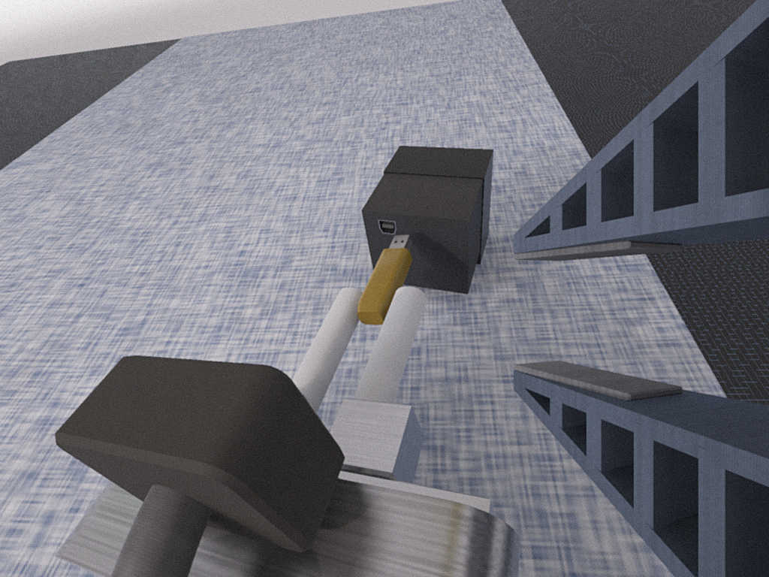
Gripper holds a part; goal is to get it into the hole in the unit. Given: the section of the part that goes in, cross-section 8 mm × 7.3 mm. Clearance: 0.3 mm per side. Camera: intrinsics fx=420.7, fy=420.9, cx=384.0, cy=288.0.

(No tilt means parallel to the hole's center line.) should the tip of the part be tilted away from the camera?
no
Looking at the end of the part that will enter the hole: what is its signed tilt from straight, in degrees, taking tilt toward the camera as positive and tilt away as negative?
-2°
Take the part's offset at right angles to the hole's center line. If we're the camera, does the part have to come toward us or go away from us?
away from us
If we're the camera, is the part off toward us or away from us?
toward us
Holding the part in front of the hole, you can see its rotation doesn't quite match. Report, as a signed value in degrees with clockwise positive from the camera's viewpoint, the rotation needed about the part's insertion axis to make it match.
+10 degrees
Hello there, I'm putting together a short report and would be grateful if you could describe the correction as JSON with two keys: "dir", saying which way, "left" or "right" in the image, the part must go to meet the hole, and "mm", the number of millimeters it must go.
{"dir": "left", "mm": 10.7}
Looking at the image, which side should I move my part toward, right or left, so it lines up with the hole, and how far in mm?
Left, 10.7 mm
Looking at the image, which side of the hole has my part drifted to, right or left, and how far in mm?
Right, 10.7 mm
